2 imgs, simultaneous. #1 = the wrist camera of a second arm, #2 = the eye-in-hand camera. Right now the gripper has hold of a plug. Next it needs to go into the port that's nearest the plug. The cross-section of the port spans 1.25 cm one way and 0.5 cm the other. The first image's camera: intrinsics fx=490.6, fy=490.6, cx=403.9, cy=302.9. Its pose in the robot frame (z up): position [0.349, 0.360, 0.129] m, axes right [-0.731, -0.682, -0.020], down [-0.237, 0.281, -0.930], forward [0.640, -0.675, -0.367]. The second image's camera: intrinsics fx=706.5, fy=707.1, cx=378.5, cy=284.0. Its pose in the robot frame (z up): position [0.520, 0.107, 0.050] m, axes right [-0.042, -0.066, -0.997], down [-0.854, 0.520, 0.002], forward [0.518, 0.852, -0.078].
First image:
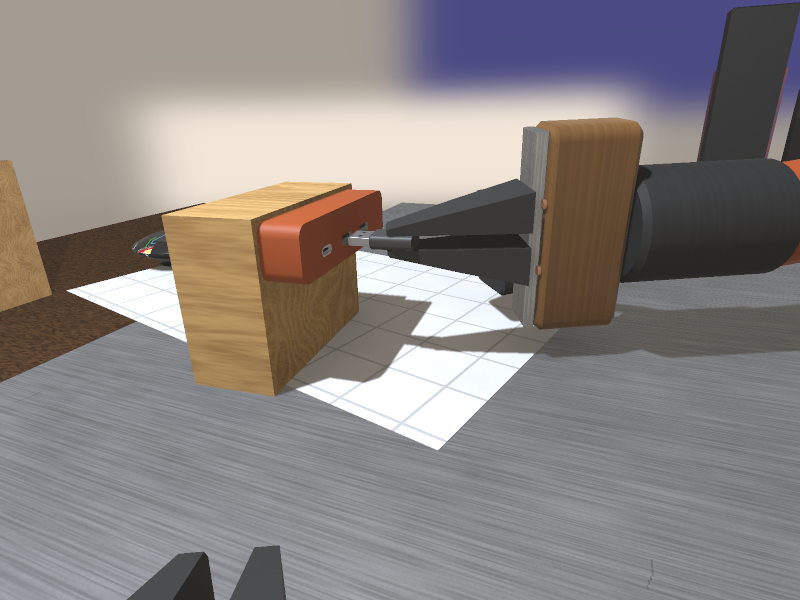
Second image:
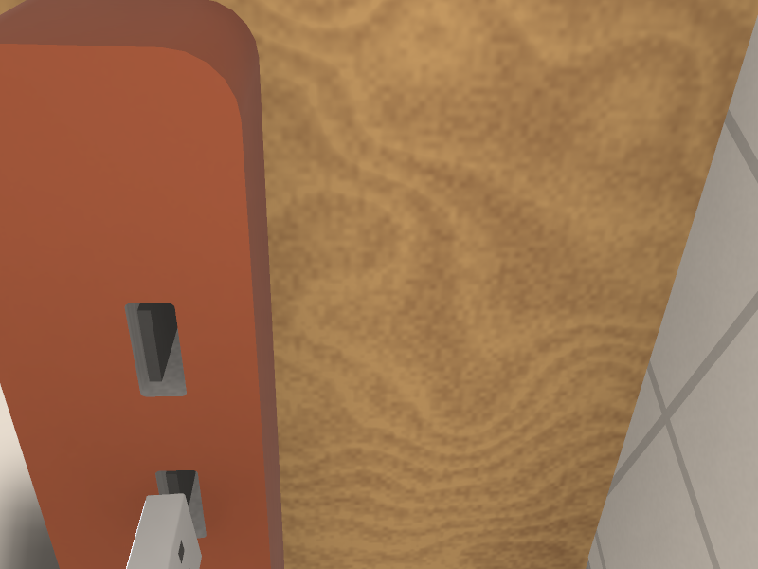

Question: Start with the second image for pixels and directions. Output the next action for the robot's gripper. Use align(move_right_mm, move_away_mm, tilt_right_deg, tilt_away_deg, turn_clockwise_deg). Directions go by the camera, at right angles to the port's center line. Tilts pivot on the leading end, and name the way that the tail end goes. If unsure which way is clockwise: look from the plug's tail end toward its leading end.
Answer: align(0.2, -0.1, 1, -1, 4)
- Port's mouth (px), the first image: x=347, y=238
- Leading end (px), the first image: x=352, y=237
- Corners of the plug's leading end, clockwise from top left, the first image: x=347, y=237, x=356, y=230, x=357, y=238, x=348, y=245
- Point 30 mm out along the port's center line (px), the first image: x=401, y=241
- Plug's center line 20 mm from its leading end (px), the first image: x=388, y=239
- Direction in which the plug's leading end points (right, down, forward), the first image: [-0.95, -0.08, 0.30]
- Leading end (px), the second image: x=175, y=526
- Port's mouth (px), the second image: x=181, y=505
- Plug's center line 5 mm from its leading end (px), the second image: x=167, y=562
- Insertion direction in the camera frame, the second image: [-0.07, -0.54, 0.84]
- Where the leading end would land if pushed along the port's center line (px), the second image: x=179, y=505
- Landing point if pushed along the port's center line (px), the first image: x=347, y=237
